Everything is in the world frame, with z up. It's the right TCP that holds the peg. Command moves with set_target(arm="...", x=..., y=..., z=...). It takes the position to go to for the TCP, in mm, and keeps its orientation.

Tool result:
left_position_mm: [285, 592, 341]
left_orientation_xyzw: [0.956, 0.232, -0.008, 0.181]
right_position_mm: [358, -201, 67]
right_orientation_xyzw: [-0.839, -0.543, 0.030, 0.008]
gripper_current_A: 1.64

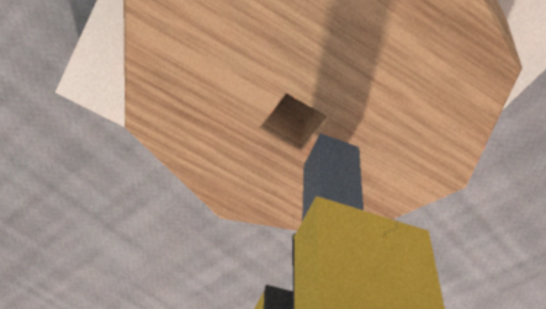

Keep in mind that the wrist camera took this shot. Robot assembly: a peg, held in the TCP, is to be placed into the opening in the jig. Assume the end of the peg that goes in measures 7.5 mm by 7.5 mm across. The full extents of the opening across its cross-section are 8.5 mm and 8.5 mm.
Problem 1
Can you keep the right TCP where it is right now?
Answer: set_target(arm="right", x=358, y=-201, z=67)

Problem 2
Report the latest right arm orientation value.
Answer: [-0.839, -0.543, 0.030, 0.008]

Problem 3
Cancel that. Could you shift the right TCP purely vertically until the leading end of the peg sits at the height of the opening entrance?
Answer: set_target(arm="right", x=358, y=-201, z=64)
